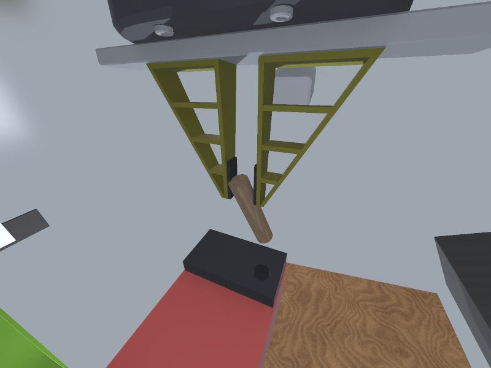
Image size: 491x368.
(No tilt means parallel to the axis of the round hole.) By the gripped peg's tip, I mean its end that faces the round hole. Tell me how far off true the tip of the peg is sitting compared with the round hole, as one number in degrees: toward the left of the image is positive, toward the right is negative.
-18°

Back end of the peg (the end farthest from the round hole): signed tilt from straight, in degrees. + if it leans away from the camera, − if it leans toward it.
-11°
